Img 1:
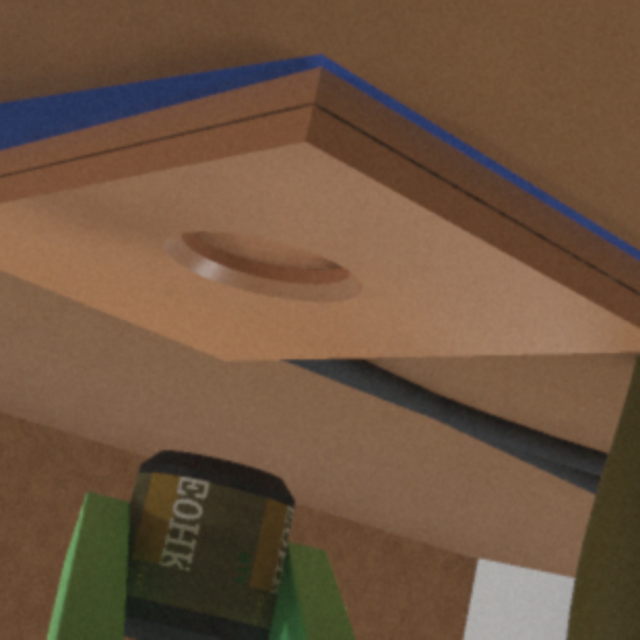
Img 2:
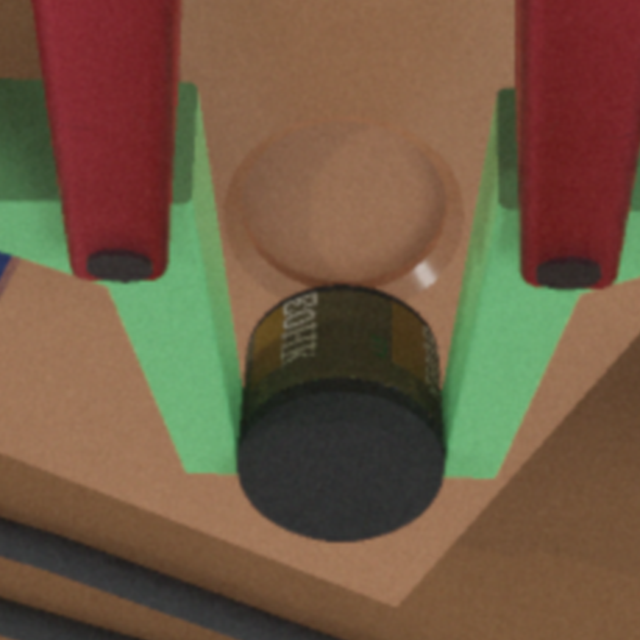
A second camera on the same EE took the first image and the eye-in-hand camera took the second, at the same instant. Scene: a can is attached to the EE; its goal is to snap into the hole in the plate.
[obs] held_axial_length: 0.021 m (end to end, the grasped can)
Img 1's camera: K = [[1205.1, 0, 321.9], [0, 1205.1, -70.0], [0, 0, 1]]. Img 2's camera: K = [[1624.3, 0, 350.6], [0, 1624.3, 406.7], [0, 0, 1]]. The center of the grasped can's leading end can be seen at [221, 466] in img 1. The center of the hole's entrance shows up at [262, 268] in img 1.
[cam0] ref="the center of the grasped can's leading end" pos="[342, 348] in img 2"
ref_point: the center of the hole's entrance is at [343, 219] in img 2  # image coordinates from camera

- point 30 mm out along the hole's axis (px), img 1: [211, 496]
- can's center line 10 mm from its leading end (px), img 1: [202, 551]
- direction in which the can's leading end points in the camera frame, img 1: [0.20, -0.84, 0.51]
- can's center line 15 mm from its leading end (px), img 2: [341, 444]
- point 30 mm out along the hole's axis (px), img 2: [341, 382]
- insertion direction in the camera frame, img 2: [0.01, -0.66, 0.75]
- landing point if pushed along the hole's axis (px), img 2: [345, 207]
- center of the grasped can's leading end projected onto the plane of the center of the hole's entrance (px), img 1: [266, 266]
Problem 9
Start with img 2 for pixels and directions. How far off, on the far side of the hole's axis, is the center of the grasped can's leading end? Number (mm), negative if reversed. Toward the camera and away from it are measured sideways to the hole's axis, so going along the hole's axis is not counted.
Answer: -1.7
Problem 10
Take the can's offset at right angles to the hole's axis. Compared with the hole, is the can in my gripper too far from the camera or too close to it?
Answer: It's too close to the camera.
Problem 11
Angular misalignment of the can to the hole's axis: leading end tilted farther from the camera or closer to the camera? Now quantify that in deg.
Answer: 0.3 degrees closer
